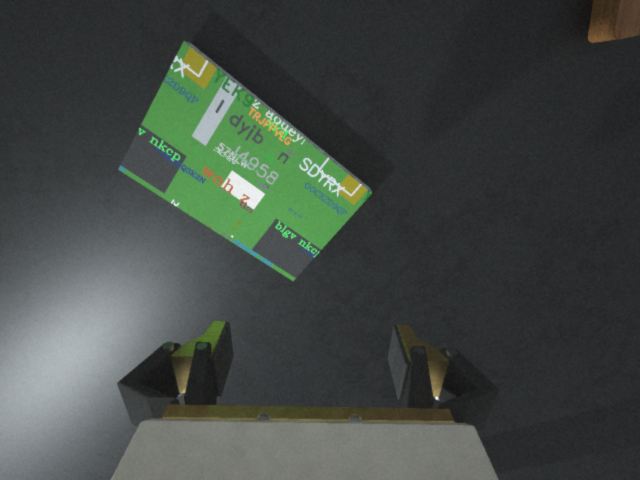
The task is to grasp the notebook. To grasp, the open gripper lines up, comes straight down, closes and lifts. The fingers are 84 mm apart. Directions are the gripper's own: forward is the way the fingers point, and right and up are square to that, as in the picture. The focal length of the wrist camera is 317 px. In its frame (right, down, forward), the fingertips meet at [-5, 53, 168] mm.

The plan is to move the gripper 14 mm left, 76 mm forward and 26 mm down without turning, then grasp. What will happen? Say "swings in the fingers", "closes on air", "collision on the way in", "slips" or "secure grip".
closes on air

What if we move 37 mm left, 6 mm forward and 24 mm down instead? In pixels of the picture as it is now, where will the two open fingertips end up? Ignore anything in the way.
[173, 362] and [319, 364]

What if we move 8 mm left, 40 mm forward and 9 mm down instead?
[236, 304] and [364, 307]

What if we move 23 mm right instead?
[276, 339] and [433, 343]

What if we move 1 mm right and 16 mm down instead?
[237, 361] and [388, 363]

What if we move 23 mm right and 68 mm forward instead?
[286, 271] and [402, 274]

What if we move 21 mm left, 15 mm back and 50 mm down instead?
[195, 425] and [346, 427]

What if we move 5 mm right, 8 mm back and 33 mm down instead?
[242, 395] and [394, 397]

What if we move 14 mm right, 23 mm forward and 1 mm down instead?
[264, 313] and [404, 316]
